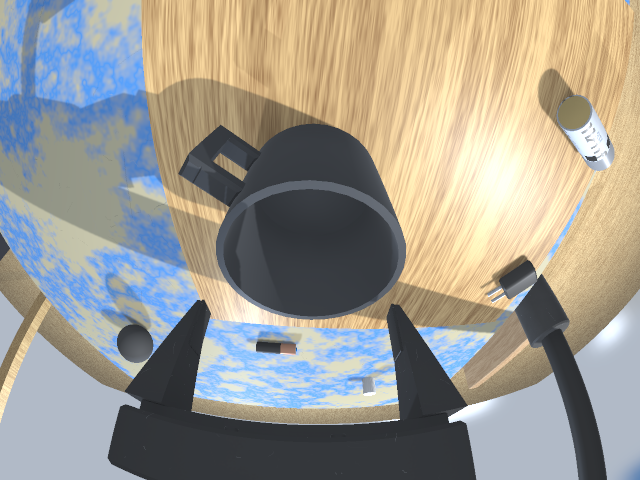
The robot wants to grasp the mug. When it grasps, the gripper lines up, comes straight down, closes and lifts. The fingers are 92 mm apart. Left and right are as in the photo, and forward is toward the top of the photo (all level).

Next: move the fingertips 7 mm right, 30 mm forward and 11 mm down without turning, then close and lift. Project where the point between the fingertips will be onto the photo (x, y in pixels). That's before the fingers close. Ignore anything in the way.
[308, 249]

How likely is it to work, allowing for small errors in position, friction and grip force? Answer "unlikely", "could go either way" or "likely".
likely
